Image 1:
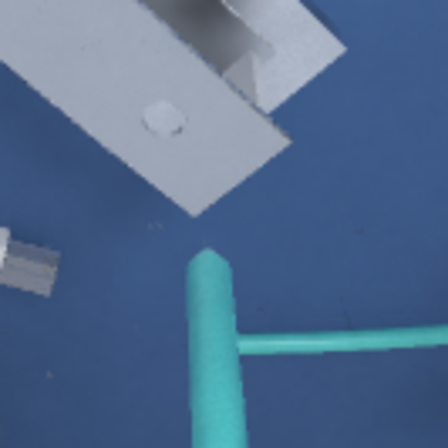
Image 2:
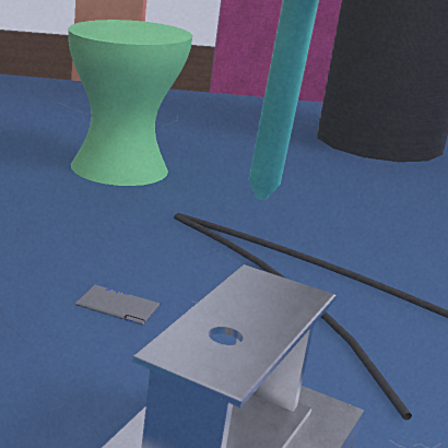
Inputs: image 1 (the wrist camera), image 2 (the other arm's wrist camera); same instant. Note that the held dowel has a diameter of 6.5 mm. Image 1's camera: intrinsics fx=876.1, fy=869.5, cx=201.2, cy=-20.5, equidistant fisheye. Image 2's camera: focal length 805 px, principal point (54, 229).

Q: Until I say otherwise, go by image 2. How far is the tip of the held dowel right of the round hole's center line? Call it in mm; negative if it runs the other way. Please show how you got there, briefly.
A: Tip at (261, 198), round hole at (225, 335)
Gap along the axis ≈ 38.4 mm
Pushed straight in, it lands at (236, 352)
Its miss has a component of 13.1 px right
Scale that way ≈ 4.41 px/mm
Offset = 13.1 / 4.41 = 3.0 mm
=> 3.0
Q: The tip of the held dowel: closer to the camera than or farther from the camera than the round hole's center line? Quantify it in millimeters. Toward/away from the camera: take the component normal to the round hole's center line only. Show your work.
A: Image 2: tip at (261, 198), round hole at (225, 335)
Image 1: tip at (207, 254), round hole at (164, 119)
Let g be the gap along the axis, d the offset away from image 2's camera, and s the offset to the right in image 2
s ≈ 3.0 mm
In image 2 it looks 29.5 mm out along the axis: 0.86 g + 0.51 d = 29.5
In image 1 it looks 7.2 mm across the axis (right is positive): -0.93 d + 0.38 s = 7.2
Solving: g = 38.2 mm, d = -6.5 mm
=> Closer, 6.5 mm
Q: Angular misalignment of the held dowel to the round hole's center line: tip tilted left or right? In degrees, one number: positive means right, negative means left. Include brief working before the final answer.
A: Tip at (261, 198)
30 mm back along its center line: (289, 56)
If it were straight, that would be at (284, 55)
The difference has a component of 5.3 px right
At about 5.34 px/mm, that's 5.3 / 5.34 = 1.0 mm
Its tail end leans asin(1.0 / 30) = 2° that way, so its tip points left
=> -2
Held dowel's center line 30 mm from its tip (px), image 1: (217, 405)
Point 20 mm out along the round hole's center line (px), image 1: (161, 182)
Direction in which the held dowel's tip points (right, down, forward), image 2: [-0.07, 0.90, 0.44]
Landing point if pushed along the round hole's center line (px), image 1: (203, 120)
